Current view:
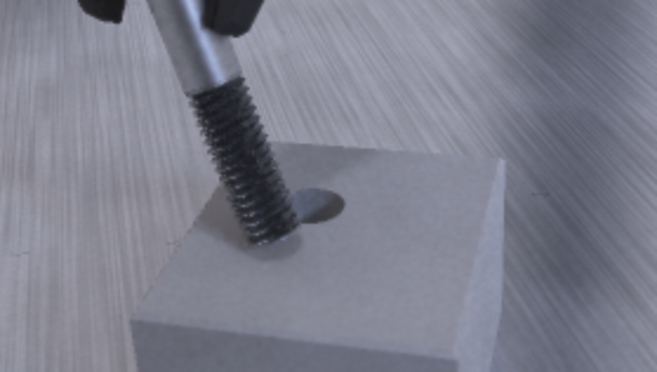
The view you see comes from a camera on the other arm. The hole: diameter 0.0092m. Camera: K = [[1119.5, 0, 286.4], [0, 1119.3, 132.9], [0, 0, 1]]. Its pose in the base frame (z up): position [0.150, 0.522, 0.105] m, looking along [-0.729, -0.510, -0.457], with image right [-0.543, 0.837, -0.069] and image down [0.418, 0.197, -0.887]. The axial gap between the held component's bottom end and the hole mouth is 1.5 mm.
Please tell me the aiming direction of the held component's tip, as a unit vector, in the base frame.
[0.05, 0.38, -0.92]

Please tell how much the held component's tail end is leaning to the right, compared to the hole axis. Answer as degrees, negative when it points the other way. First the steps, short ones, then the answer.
Tip at (274, 236)
30 mm back along its center line: (186, 15)
If it were straight, that would be at (254, 15)
The difference has a component of 71.2 px to the left
At about 8.45 px/mm, that's 71.2 / 8.45 = 8.4 mm
Its tail end leans asin(8.4 / 30) = 16° that way, so its tip points to the right
So: -16

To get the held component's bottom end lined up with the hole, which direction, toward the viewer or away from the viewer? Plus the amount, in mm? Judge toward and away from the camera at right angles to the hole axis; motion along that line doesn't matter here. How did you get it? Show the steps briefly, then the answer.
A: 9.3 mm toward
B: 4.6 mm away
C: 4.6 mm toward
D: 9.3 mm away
Tip at (274, 236), hole at (310, 205)
Gap along the axis ≈ 1.5 mm
Pushed straight in, it lands at (275, 246)
Its miss has a component of 37.4 px toward the viewer
Scale that way ≈ 4.04 px/mm
Offset = 37.4 / 4.04 = 9.3 mm
So: D

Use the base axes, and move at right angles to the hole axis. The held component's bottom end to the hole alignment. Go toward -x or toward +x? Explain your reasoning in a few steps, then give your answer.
Move to the right ≈ 5.1 mm, along [-0.57, 0.82, 0.00]
Move away from the viewer ≈ 9.3 mm, along [-0.82, -0.57, 0.00]
x: 5.1 × -0.57 + 9.3 × -0.82 = -10.5 mm
So: -x

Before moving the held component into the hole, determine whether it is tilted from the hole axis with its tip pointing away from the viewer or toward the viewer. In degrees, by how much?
15° toward

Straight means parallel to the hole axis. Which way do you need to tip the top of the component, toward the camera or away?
toward

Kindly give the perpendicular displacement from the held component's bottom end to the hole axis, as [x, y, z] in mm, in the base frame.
[-10.5, -1.2, 0.0]
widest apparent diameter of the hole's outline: 68 px
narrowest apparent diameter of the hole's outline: 35 px
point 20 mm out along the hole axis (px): (301, 70)
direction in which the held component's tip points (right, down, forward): [0.35, 0.91, 0.19]
